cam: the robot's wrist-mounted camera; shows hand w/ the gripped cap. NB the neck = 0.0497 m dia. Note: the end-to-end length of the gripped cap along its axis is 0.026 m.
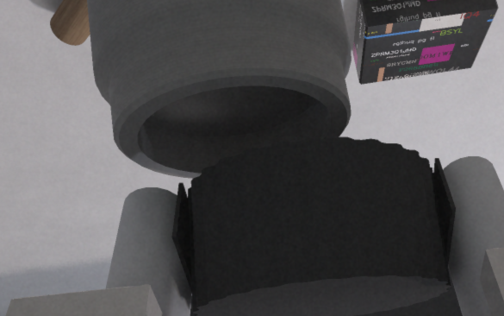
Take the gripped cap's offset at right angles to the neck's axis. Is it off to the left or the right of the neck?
right
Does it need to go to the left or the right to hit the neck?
left
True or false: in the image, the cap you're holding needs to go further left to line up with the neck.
True
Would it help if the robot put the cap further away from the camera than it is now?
No
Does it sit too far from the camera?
Yes.
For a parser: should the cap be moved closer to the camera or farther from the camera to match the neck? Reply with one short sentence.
It should be moved closer to the camera.
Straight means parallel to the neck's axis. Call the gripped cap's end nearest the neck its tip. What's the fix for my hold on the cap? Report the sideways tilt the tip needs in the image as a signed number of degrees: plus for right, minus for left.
-4°
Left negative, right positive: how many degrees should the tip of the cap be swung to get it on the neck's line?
-4°
